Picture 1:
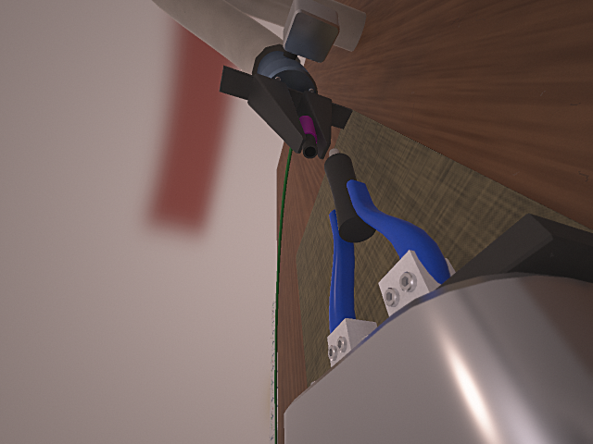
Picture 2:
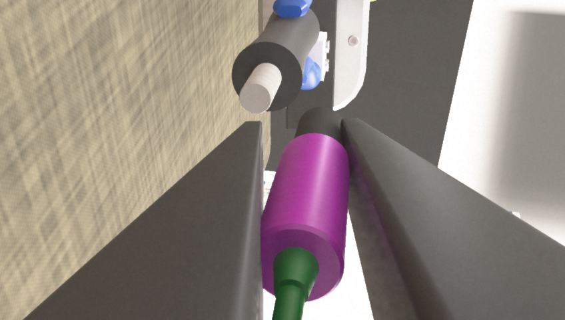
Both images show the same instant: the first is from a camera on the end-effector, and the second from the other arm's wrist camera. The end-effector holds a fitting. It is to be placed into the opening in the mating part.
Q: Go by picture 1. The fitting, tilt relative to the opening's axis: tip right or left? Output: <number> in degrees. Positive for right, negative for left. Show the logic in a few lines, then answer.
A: Tip at (334, 152)
50 mm back along its center line: (347, 197)
If it were straight, that would be at (348, 196)
The difference has a component of 1.0 px left
At about 1.88 px/mm, that's 1.0 / 1.88 = 0.5 mm
Its rear end leans asin(0.5 / 50) = 1° that way, so its tip points right
So: 1

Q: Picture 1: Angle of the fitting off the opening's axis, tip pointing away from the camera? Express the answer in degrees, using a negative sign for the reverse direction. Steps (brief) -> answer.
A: Tip at (334, 152)
50 mm back along its center line: (347, 197)
If it were straight, that would be at (348, 196)
The difference has a component of 1.1 px away from the camera
At about 1.44 px/mm, that's 1.1 / 1.44 = 0.8 mm
Its rear end leans asin(0.8 / 50) = 1° that way, so its tip points toward the camera
So: -1
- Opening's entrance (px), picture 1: (310, 151)
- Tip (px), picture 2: (255, 98)
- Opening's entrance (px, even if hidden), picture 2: (321, 129)
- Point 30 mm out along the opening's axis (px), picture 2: (329, 86)
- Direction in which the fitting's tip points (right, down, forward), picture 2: [-0.13, 0.41, -0.90]
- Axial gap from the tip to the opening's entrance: 2.7 mm
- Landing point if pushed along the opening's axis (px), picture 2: (253, 102)
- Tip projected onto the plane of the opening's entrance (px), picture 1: (333, 151)

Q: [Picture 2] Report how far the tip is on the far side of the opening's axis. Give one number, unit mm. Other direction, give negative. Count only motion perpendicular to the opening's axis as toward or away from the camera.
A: -0.7
